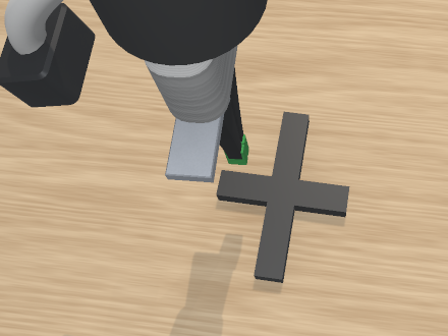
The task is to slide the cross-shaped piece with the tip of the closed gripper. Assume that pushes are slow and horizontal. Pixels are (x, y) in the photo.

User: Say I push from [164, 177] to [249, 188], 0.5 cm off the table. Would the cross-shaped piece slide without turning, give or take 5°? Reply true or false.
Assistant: true
